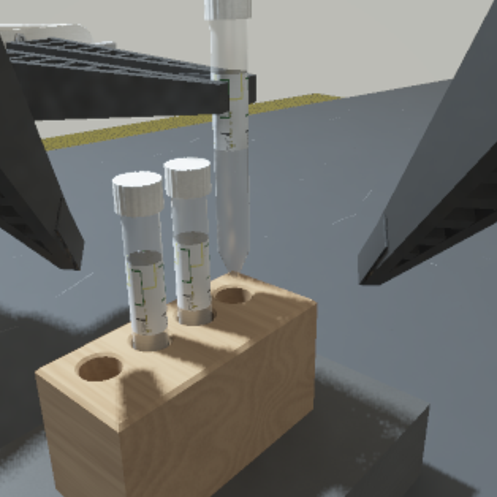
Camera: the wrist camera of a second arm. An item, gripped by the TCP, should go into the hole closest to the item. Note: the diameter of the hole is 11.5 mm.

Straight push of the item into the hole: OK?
Yes. It's lined up and straight, so push it straight in.
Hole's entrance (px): (233, 293)
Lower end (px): (234, 275)
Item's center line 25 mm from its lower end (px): (232, 199)
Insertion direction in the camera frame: [0.03, 0.92, 0.39]
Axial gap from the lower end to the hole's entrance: 6.3 mm
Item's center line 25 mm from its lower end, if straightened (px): (232, 199)
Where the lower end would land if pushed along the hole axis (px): (234, 293)
